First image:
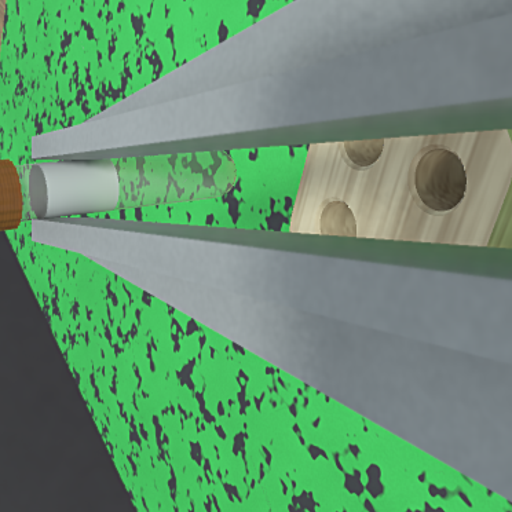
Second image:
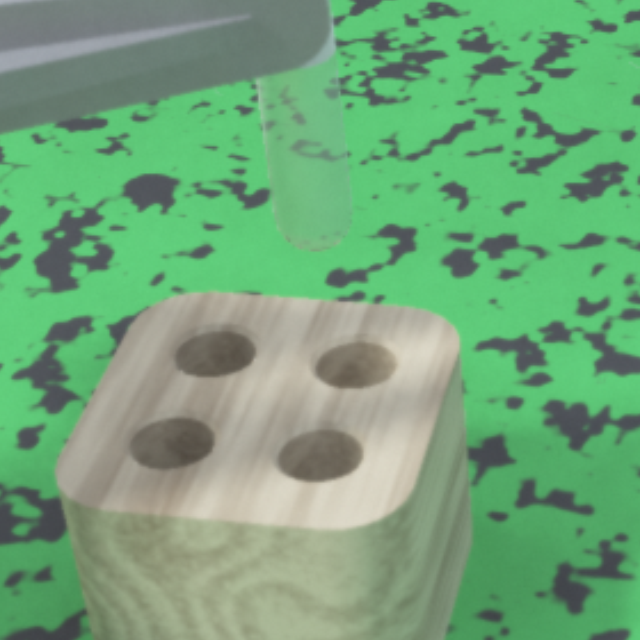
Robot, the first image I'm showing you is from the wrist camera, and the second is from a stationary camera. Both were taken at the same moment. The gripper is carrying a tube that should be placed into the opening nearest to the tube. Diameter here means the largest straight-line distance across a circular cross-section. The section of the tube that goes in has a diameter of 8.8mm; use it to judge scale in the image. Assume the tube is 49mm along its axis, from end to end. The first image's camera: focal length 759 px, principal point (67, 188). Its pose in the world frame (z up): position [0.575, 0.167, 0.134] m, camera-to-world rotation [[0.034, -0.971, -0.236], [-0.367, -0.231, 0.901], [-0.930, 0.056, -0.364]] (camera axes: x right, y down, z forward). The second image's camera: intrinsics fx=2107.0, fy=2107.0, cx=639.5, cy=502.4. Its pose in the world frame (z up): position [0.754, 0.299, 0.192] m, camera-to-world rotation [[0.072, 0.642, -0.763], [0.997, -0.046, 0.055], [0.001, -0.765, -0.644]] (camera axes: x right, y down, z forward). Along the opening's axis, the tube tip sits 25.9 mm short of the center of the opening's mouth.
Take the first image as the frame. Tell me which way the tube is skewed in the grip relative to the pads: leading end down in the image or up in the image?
up
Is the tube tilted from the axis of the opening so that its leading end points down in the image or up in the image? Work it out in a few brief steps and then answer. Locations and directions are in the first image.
Leading end at (231, 170)
30 mm back along its center line: (74, 187)
If it were straight, that would be at (73, 179)
The difference has a component of 8.0 px down in the image
At about 6.19 px/mm, that's 8.0 / 6.19 = 1.3 mm
Its tail end leans asin(1.3 / 30) = 2° that way, so its leading end points up in the image
Final answer: up
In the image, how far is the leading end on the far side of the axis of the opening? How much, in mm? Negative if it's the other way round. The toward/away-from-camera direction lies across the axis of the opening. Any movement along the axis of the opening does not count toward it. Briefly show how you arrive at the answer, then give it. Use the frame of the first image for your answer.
The first image: leading end at (231, 170), opening at (359, 138)
The second image: leading end at (317, 245), opening at (320, 451)
Let g be the gap along the axis, d the offset away from the first image's camera, and s the offset downward in the first image
s ≈ 4.6 mm
In the first image it looks 21.1 mm out along the axis: 0.74 g + 0.68 d - 0.01 s = 21.1
In the second image it looks 2.6 mm across the axis (right is positive): 0.99 d - 0.1 s = 2.6
Solving: g = 25.7 mm, d = 3.1 mm
Final answer: +3.1
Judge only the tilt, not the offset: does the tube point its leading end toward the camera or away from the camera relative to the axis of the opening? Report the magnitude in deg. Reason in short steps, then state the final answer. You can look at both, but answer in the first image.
If it were straight, the tube would be seen about 56° from end-on
It's seen about 56° from end-on
Its tail end leans 56 - 56 = 0°
Final answer: 0 degrees
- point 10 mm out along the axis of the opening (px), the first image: (316, 140)
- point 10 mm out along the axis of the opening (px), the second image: (312, 384)
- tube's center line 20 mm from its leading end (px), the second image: (298, 86)
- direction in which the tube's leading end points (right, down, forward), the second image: [0.01, 0.79, 0.61]
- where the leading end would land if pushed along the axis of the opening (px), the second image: (338, 424)
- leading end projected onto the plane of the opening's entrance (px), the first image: (349, 164)
